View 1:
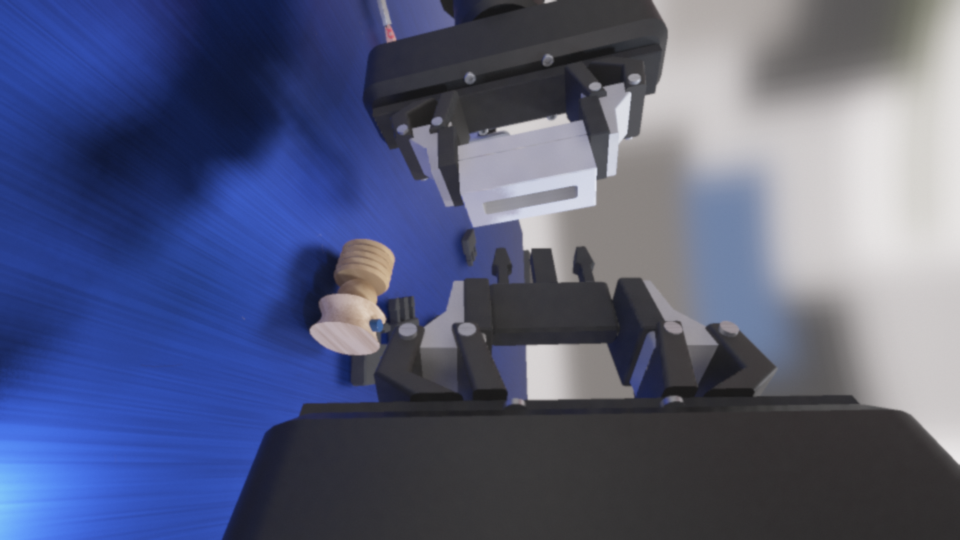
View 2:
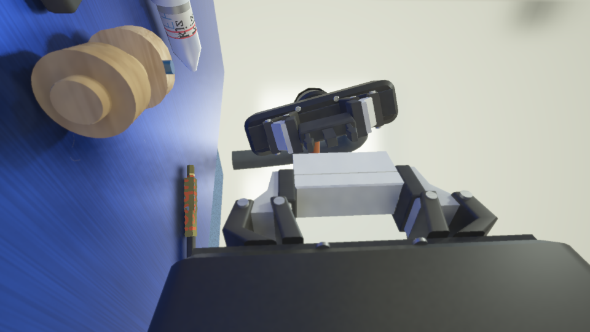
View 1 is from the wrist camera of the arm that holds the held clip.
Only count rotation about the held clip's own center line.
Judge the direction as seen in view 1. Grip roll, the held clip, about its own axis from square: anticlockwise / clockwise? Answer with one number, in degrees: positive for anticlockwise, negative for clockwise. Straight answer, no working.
2
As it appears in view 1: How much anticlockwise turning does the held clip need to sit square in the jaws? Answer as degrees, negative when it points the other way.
-2
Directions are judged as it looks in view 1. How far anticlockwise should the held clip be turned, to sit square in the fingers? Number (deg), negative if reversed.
-2
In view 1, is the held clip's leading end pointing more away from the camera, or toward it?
Away
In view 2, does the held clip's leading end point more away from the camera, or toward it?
Toward
